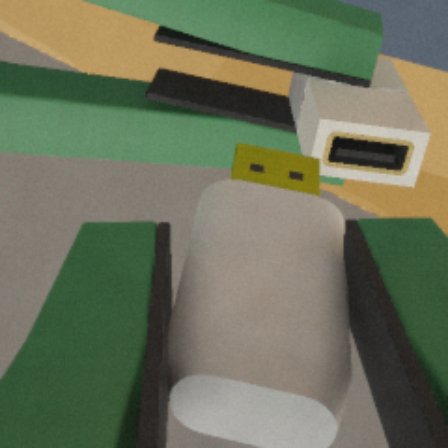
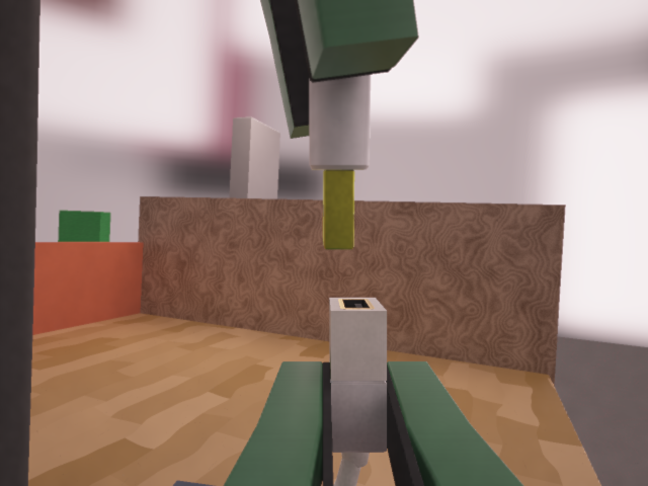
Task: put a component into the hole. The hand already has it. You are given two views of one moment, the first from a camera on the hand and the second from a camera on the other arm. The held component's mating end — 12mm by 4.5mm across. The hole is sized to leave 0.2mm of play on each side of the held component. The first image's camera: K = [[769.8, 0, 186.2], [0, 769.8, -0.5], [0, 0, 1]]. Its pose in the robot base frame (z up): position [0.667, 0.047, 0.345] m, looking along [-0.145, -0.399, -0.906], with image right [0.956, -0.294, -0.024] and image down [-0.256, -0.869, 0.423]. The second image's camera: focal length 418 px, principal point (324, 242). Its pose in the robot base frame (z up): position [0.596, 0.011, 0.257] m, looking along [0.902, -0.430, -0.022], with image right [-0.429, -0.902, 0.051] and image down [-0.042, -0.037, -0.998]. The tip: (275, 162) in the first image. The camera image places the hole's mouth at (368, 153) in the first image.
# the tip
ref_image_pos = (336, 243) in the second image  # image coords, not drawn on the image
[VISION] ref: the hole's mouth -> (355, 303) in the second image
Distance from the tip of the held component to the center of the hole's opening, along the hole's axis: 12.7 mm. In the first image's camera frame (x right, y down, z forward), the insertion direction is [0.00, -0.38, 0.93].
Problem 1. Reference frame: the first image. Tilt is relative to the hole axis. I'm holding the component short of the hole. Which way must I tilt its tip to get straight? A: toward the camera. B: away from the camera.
A
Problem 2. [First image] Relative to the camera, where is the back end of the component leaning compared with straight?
Toward the camera
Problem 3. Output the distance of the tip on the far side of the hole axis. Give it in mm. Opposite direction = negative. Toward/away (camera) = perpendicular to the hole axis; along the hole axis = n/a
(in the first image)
-11
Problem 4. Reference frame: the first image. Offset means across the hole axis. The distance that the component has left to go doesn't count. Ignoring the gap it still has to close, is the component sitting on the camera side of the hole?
Yes
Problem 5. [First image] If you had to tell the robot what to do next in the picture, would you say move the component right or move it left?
I'd say move it right.
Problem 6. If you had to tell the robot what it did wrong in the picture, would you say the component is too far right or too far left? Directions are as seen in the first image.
I'd say it's too far left.
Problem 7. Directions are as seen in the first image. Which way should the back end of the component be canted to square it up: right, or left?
It should be canted right.
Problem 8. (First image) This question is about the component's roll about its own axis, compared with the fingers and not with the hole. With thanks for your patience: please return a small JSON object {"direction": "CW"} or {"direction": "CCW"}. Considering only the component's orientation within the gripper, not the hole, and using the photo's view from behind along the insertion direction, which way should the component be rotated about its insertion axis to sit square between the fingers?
{"direction": "CCW"}
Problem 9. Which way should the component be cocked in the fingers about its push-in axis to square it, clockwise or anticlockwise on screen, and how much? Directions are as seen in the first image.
anticlockwise, 8°
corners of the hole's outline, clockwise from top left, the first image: (333, 135), (409, 145), (401, 171), (327, 161)
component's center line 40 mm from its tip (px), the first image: (253, 395)
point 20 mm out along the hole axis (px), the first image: (399, 235)
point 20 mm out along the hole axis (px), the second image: (355, 207)
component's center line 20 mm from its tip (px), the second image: (337, 118)
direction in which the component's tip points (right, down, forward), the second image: [0.00, 0.99, 0.17]
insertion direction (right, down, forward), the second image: [0.00, 1.00, 0.01]
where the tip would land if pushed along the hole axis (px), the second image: (336, 319)
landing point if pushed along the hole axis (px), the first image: (267, 116)
